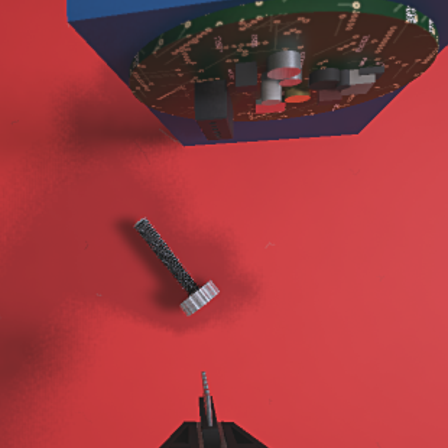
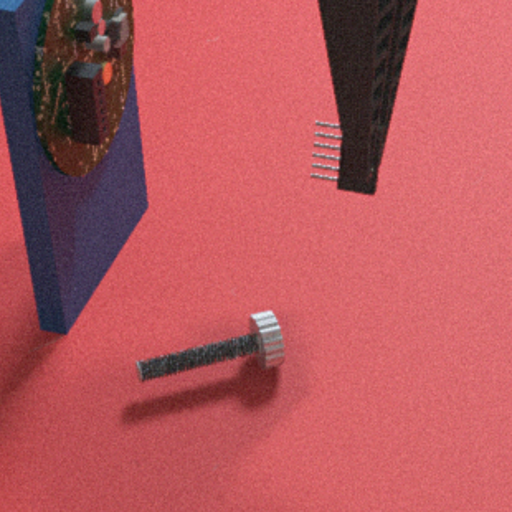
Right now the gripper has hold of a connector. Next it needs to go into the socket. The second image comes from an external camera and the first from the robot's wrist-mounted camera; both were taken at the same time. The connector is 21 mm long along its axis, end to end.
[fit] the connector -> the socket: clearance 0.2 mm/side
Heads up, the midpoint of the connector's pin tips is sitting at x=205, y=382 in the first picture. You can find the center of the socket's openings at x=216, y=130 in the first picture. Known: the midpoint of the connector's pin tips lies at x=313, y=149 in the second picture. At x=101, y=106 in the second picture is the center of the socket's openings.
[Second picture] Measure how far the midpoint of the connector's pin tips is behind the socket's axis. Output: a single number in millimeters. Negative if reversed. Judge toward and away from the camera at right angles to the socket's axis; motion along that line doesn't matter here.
-4.0
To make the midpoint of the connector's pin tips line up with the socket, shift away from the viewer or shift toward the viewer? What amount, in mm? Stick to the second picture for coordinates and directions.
away, 4.0 mm
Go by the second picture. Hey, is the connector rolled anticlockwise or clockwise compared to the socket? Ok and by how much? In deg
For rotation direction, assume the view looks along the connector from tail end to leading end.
clockwise, 11 deg
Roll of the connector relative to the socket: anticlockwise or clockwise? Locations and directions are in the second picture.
clockwise
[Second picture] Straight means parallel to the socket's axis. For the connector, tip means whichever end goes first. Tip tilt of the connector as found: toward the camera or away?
As found, the tip is tilted 3° toward the camera.
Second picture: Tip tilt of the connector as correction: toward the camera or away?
As correction, the tip should be tilted 3° away from the camera.
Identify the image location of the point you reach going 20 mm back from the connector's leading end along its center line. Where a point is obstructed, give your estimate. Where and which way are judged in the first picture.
x=210, y=447
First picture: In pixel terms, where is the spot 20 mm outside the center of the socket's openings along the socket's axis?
x=217, y=199
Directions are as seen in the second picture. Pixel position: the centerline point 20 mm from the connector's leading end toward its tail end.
x=375, y=160
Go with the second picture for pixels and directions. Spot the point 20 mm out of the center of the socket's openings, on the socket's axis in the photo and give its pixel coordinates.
x=158, y=115
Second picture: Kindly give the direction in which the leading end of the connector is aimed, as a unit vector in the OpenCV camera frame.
[-0.96, -0.20, 0.20]
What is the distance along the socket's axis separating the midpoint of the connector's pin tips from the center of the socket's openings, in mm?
74.0 mm
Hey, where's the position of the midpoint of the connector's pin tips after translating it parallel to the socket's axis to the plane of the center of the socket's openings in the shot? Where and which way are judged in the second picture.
x=95, y=114
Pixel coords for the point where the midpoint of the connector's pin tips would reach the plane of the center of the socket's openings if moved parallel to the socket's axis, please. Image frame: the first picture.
x=199, y=132
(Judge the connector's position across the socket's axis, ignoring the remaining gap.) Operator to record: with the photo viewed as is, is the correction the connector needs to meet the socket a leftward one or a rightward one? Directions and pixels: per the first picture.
Rightward
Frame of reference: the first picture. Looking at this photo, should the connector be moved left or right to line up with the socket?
It should be moved right.
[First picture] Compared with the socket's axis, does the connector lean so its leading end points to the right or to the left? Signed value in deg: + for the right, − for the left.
-3
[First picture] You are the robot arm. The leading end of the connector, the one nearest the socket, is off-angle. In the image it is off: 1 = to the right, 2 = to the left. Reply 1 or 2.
2
